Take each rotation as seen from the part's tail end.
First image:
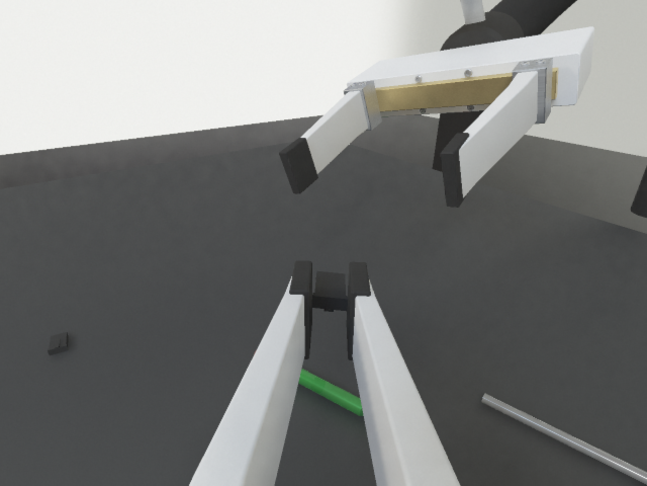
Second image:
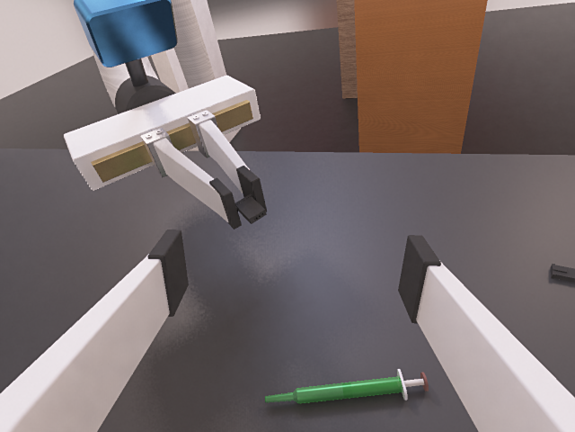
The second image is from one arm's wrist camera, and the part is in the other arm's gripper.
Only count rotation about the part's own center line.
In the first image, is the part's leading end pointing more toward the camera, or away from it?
Away
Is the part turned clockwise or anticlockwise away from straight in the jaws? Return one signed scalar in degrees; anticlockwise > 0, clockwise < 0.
-5.0
